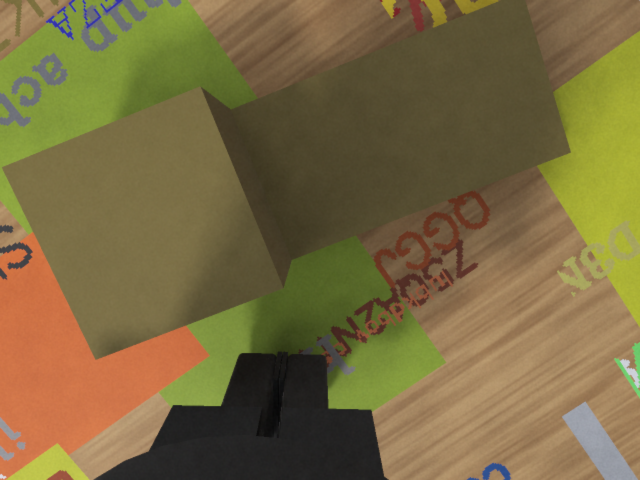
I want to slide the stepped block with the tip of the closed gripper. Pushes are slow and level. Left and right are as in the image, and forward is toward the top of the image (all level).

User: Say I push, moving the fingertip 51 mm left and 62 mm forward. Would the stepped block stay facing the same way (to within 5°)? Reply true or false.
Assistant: false

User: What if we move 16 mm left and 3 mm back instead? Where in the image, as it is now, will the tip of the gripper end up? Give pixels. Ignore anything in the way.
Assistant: (237, 387)

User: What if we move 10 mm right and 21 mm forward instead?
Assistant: (310, 322)

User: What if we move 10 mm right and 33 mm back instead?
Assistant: (312, 466)
